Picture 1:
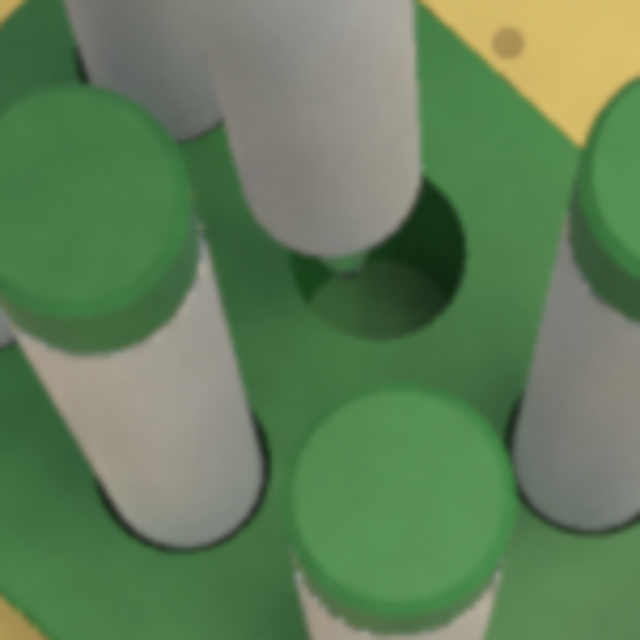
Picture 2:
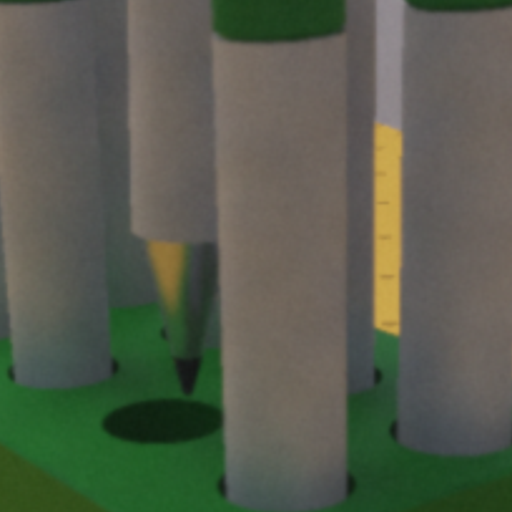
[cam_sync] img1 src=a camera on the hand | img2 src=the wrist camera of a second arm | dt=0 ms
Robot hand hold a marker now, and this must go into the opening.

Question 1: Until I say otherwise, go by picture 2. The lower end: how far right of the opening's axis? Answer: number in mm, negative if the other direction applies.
4
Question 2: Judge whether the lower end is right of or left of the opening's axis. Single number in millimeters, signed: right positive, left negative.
4
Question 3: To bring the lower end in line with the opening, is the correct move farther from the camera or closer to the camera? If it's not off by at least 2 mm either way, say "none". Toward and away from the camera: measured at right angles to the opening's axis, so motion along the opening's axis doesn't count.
closer
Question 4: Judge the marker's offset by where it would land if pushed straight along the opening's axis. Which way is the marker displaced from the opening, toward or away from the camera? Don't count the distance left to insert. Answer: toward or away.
away
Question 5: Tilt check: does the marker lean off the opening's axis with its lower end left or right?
left
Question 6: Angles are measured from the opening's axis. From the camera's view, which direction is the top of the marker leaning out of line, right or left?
Right
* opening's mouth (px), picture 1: (378, 252)
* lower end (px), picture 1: (347, 271)
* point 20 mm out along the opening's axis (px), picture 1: (376, 180)
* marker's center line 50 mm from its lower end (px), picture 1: (313, 61)
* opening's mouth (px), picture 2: (163, 420)
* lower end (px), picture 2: (187, 393)
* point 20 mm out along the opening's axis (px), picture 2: (158, 305)
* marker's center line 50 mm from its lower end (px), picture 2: (186, 90)
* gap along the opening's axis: 4 mm
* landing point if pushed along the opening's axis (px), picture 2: (188, 413)
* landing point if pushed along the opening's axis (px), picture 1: (348, 282)
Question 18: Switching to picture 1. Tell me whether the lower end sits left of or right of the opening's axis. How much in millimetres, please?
left, 4 mm
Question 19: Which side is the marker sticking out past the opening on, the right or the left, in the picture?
left
